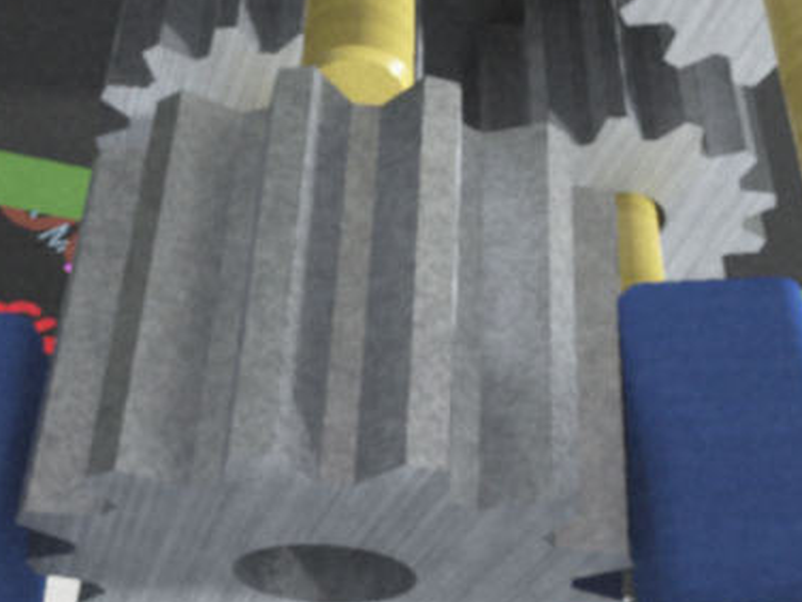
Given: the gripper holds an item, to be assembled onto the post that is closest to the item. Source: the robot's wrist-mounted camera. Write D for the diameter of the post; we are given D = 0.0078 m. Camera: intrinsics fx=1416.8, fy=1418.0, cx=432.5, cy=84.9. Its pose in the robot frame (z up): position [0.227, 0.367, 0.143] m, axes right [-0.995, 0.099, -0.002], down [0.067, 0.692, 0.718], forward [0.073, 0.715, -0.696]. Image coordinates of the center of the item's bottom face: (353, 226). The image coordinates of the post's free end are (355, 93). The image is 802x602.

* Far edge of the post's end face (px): (353, 125)
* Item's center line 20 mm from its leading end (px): (327, 543)
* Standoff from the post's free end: 11.2 mm
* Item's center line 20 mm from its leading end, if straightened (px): (337, 524)
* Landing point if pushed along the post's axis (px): (360, 97)
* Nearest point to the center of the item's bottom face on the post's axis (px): (348, 222)
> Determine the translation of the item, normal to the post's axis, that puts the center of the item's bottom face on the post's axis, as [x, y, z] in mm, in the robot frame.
[0.3, -0.4, 0.0]
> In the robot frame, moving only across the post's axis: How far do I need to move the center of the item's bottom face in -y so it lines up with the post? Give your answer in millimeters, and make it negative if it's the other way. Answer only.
0.4
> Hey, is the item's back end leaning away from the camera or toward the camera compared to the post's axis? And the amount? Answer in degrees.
Away, 7 deg
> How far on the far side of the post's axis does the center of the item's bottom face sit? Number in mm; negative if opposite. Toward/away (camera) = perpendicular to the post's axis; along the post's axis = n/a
0.4
